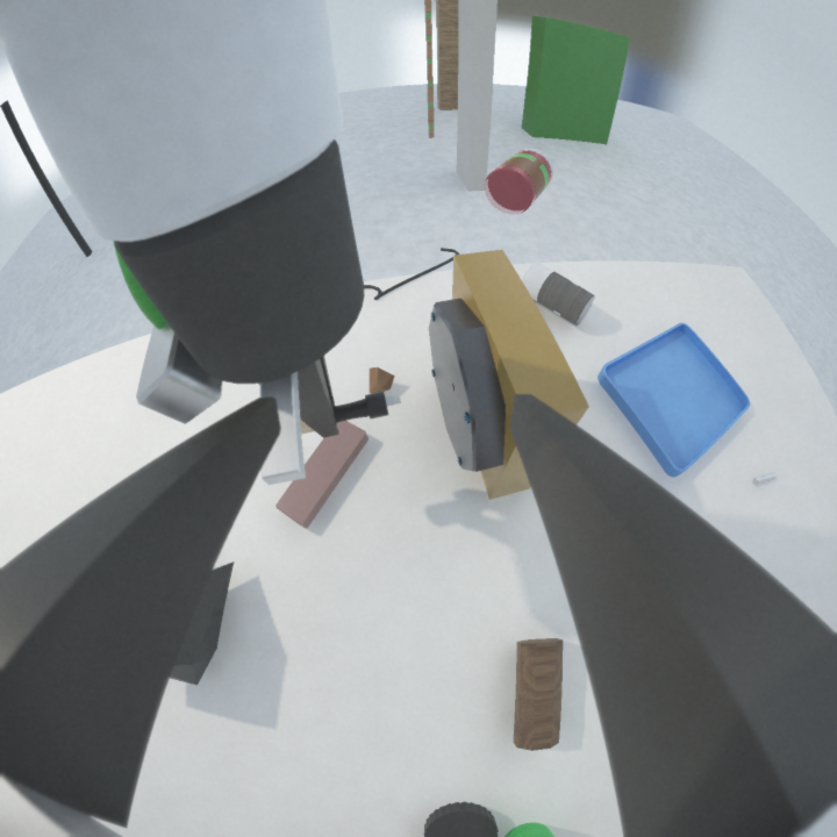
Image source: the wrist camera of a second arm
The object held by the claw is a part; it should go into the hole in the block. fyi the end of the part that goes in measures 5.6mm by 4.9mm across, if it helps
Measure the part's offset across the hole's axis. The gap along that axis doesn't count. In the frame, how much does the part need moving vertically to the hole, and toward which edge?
1.1 mm, toward the top edge
